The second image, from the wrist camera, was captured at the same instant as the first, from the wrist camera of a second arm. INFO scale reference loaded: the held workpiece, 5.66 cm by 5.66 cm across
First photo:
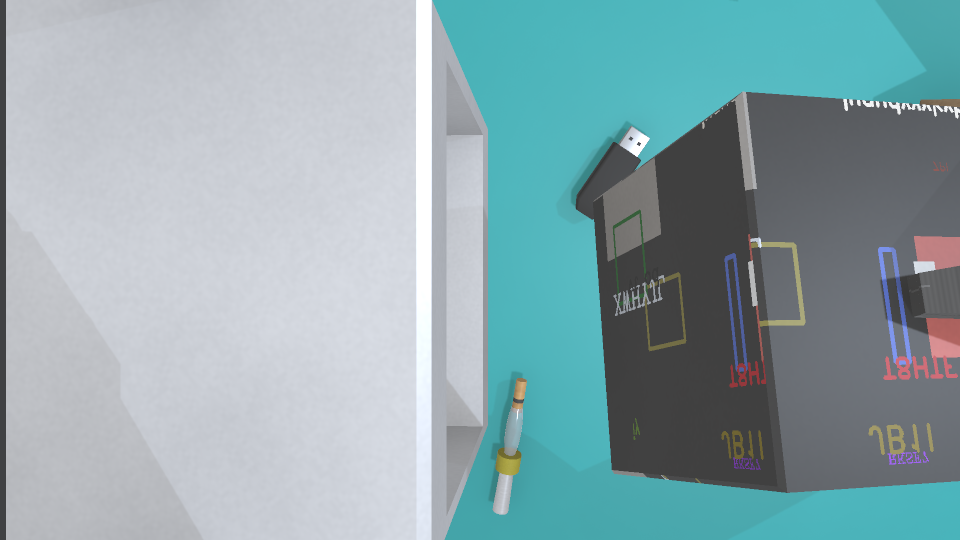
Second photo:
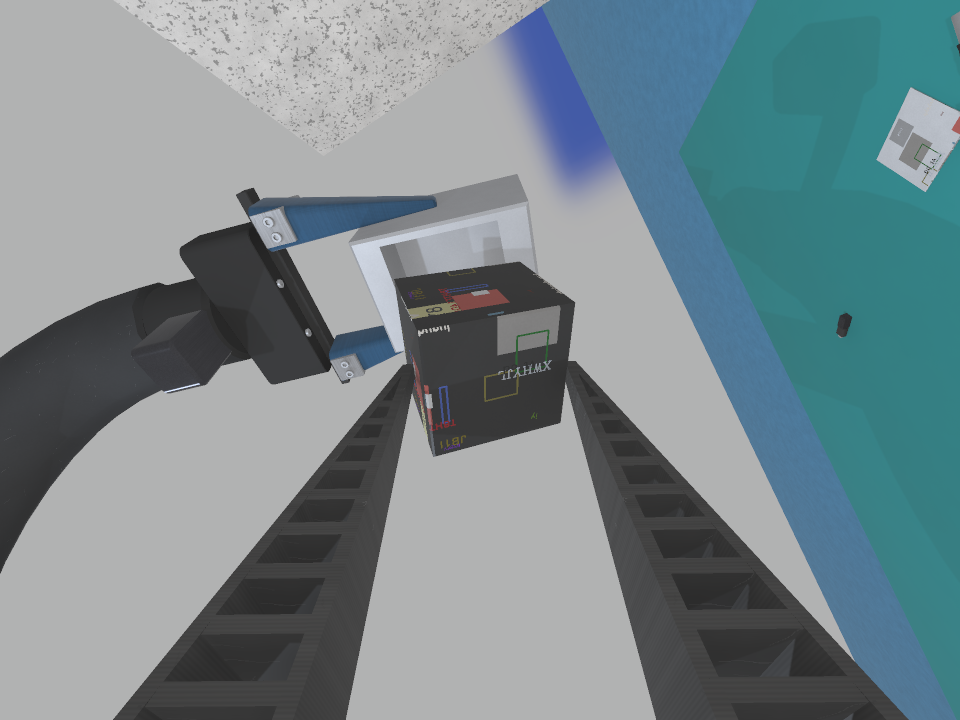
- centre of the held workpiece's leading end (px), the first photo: (664, 312)
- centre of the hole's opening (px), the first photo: (468, 283)
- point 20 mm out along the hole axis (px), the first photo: (587, 283)
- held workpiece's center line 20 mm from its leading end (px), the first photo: (766, 311)
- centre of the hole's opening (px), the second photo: (452, 288)
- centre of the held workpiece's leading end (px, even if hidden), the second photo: (462, 327)
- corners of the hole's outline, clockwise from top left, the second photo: (379, 246), (497, 220), (517, 325), (416, 344)
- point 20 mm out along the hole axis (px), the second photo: (450, 306)
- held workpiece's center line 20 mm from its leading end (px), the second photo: (475, 347)
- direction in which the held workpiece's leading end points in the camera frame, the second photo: [-0.33, -0.51, 0.79]
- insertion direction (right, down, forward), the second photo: [0.00, -0.60, 0.80]
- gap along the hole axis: 33.3 mm
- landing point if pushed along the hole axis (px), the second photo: (464, 295)
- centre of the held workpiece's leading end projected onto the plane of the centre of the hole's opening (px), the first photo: (471, 311)
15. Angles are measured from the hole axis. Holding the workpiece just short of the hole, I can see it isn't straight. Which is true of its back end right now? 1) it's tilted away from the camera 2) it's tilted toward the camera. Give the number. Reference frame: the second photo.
2
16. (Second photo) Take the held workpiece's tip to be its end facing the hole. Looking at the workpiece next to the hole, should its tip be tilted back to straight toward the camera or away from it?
Its tip should be tilted back toward the camera.
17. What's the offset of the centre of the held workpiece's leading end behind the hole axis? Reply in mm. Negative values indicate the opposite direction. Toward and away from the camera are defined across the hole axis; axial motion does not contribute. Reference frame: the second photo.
+3.1
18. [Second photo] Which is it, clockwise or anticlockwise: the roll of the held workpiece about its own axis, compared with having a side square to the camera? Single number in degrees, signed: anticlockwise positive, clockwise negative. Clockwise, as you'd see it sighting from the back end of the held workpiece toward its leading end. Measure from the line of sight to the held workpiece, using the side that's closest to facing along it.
-27
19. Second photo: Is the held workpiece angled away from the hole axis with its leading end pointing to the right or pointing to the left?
left
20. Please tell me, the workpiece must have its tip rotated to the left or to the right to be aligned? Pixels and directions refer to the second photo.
To the right.
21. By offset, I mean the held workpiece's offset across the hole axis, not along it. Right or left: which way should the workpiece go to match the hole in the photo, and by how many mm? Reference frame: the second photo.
Left, 6.4 mm
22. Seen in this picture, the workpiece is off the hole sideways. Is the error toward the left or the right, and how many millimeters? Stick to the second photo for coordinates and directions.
Toward the right, 6.4 mm
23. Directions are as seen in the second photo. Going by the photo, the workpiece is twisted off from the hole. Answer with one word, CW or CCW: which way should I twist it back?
CCW
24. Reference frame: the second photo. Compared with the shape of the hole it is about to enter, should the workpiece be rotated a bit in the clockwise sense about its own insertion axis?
No
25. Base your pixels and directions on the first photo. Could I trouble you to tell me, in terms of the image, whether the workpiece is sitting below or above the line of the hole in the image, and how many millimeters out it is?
Below, 4.8 mm
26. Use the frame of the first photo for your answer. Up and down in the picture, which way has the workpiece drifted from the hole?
Down
